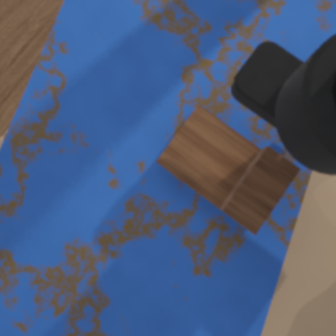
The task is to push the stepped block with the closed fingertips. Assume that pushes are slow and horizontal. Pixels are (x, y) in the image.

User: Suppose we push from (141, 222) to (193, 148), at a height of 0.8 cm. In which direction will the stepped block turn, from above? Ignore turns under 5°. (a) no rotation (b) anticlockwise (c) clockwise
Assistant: c

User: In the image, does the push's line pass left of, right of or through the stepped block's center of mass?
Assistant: Left of it

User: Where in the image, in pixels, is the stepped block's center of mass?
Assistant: (239, 177)
